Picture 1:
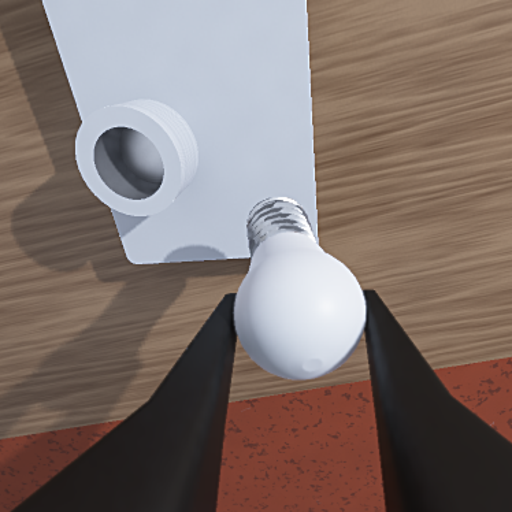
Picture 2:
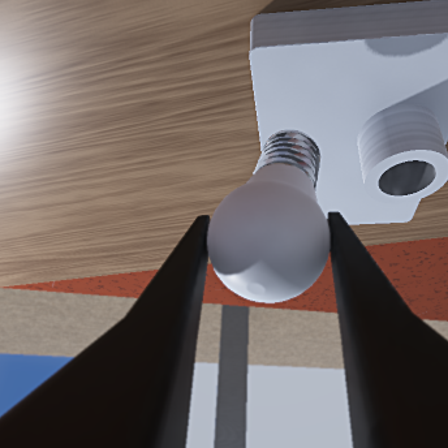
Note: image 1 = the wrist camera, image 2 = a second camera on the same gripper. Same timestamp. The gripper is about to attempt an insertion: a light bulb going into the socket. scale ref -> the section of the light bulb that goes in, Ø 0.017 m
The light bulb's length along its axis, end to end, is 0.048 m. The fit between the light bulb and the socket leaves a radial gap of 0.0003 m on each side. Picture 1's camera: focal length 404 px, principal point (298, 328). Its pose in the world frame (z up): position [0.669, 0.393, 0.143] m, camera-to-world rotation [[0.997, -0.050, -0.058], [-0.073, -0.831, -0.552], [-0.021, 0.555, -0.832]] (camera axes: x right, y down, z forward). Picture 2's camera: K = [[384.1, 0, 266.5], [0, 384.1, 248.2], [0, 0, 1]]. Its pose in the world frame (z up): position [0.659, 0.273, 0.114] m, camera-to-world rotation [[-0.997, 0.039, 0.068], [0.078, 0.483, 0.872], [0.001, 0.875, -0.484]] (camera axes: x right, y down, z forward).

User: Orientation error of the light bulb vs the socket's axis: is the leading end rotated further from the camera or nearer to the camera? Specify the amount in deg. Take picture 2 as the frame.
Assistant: 16 degrees further
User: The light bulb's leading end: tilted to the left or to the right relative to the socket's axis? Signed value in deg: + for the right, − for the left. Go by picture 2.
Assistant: 7
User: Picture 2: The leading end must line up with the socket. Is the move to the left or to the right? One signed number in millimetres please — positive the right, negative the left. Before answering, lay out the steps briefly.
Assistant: Leading end at (291, 154), socket at (406, 179)
Gap along the axis ≈ 2.5 mm
Pushed straight in, it lands at (291, 148)
Its miss has a component of 109.3 px to the left
Scale that way ≈ 3.39 px/mm
Offset = 109.3 / 3.39 = 32.2 mm
So: 32.2
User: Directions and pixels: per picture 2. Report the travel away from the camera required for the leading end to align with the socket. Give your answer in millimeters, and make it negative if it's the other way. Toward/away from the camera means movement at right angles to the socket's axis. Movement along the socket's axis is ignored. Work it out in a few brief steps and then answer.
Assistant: Picture 2: leading end at (291, 154), socket at (406, 179)
Picture 1: leading end at (277, 223), socket at (129, 165)
Let g be the gap along the axis, d the offset away from picture 2's camera, and s the offset to the right in picture 2
s ≈ -32.3 mm
In picture 2 it looks -15.0 mm out along the axis: 0.8 g + 0.59 d + 0.09 s = -15.0
In picture 1 it looks 29.4 mm across the axis (down is positive): -0.98 d - 0.18 s = 29.4
Solving: g = 2.6 mm, d = -24.1 mm
So: 24.1
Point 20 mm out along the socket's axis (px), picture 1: (94, 185)
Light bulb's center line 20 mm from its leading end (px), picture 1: (288, 270)
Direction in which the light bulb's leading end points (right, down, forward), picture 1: [-0.17, -0.72, 0.67]
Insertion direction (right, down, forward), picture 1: [0.02, -0.55, 0.83]
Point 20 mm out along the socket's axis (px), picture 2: (418, 232)
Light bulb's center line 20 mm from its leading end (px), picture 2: (279, 199)
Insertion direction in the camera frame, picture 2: [0.00, -0.87, 0.48]
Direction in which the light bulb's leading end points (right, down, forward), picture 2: [0.19, -0.72, 0.66]
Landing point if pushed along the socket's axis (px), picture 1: (277, 220)
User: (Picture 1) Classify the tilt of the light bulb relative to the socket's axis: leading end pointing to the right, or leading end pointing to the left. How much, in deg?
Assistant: 11 degrees left
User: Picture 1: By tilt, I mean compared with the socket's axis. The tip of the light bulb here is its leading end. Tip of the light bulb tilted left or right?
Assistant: Left
